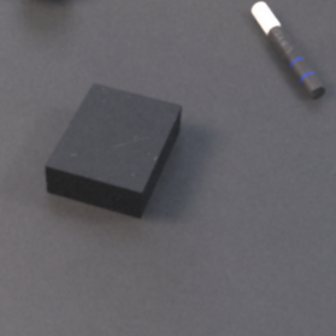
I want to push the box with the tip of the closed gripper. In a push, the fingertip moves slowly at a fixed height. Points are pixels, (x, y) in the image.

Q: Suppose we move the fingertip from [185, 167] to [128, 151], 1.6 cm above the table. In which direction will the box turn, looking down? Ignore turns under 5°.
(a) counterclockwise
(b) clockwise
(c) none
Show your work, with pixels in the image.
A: In the image, it goes mostly left.
The center of mass is at [116, 148].
The push's line passes through the center of mass.
Pushing left, through the center of mass, slides it with almost no turn.
Answer: c
